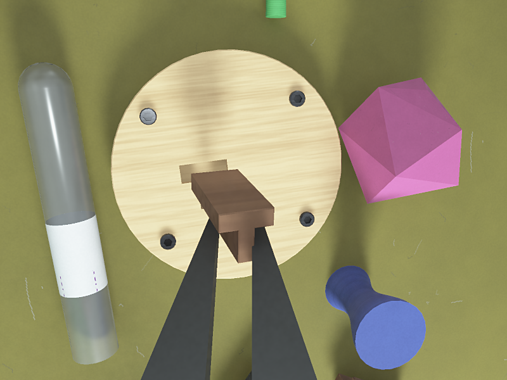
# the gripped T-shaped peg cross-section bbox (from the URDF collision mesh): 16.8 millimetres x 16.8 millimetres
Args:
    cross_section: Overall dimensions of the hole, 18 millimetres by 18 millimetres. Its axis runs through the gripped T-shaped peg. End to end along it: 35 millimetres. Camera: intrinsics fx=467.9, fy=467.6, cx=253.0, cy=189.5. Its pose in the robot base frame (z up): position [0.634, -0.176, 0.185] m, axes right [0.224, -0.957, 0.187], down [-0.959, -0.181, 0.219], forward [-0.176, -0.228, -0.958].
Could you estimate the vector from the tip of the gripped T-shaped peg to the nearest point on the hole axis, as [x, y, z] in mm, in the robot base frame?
[-0.1, 2.0, 0.0]
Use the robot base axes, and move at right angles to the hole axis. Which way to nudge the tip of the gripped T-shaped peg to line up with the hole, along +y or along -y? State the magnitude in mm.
2.0 mm +y
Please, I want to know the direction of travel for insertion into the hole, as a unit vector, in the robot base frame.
[0.00, 0.00, -1.00]
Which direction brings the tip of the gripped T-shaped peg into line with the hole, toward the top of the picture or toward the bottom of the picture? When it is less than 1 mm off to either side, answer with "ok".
ok
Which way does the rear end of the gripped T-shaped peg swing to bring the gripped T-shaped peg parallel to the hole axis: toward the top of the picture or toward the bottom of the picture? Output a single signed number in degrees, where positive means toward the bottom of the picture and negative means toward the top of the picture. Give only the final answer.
-9.0
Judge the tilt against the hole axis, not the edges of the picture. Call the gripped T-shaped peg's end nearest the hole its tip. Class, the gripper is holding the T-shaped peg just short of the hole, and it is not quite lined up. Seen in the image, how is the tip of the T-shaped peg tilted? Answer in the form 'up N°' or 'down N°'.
up 9.0°
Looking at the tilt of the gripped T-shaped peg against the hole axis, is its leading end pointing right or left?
Left
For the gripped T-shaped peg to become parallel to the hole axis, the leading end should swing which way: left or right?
Right
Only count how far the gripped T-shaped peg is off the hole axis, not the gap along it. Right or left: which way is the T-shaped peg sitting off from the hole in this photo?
right
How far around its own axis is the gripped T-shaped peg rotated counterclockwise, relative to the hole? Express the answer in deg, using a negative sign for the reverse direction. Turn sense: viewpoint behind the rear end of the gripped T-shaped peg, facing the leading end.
-5.0
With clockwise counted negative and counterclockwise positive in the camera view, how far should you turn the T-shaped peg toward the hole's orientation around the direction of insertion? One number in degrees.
+5.0°
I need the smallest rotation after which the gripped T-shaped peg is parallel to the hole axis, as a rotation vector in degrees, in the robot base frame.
[-11, 7, 0]
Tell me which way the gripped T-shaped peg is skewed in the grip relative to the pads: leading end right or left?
Left
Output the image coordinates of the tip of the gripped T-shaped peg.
(214, 193)
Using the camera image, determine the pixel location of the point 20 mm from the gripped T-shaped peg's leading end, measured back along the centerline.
(231, 216)
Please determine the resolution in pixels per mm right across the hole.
2.6
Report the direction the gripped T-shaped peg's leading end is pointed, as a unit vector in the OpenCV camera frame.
[-0.34, -0.36, 0.87]
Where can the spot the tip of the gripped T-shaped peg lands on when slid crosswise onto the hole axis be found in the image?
(209, 192)
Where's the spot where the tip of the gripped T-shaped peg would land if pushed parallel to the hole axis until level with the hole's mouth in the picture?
(211, 186)
